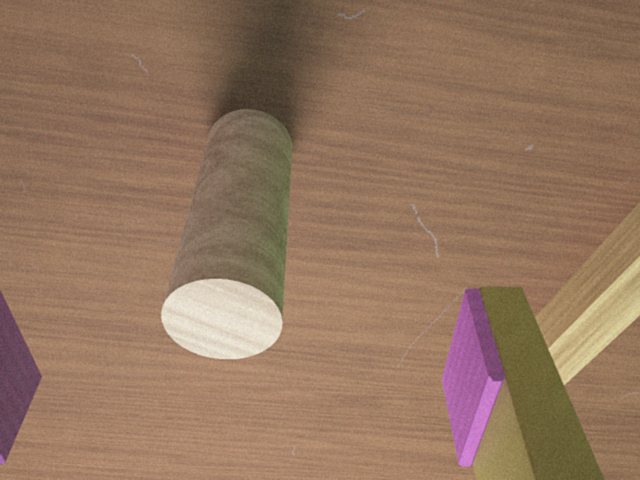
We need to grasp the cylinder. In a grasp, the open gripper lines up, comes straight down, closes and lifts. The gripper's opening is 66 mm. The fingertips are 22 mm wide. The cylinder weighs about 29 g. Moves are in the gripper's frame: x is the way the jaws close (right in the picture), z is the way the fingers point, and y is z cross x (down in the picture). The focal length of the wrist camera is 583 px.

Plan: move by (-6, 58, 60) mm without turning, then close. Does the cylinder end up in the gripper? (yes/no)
no

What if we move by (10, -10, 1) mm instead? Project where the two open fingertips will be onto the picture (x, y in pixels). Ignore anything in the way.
(73, 279) and (530, 284)

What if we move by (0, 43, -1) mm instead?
(90, 476) and (418, 477)

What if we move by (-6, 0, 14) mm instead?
(19, 268) and (403, 272)

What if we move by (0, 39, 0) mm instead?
(85, 462) and (419, 463)

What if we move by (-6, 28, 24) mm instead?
(79, 330) and (385, 333)

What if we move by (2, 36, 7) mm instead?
(102, 424) and (427, 425)
